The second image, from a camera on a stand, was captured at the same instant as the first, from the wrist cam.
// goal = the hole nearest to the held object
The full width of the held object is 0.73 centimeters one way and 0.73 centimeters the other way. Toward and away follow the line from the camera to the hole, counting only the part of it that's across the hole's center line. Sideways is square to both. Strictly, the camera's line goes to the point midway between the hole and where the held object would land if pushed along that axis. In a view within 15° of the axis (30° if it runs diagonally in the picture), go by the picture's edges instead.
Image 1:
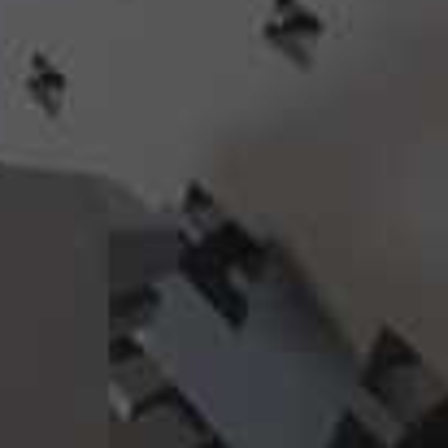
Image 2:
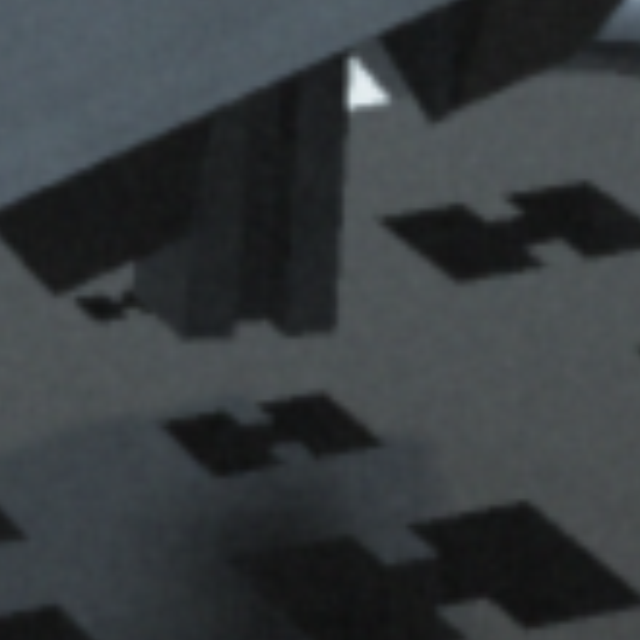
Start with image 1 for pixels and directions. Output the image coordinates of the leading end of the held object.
(136, 251)
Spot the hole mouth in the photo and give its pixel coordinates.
(215, 256)
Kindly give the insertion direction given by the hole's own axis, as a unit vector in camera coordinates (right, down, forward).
[0.74, -0.18, 0.64]
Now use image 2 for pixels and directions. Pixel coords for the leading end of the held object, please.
(233, 314)
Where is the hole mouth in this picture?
(270, 433)
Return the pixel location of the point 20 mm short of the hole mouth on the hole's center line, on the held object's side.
(239, 14)
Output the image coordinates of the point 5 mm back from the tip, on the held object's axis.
(239, 209)
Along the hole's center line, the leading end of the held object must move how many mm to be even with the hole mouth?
4.8 mm
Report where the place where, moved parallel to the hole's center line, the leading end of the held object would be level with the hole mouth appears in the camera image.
(240, 413)
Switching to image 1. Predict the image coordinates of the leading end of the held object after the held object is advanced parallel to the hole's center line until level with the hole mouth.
(184, 228)
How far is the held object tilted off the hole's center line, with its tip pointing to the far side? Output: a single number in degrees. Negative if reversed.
7
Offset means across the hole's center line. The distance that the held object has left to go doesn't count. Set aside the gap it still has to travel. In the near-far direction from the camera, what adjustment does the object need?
Move it nearer the camera.
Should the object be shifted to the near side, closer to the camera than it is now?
Yes
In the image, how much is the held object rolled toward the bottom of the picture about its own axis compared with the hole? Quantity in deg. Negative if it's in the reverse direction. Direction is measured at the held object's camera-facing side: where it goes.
0
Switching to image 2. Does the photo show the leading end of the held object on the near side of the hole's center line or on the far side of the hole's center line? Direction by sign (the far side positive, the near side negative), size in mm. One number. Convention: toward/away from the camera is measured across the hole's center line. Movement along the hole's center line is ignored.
3.1
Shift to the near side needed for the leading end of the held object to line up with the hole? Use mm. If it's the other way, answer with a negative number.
3.1
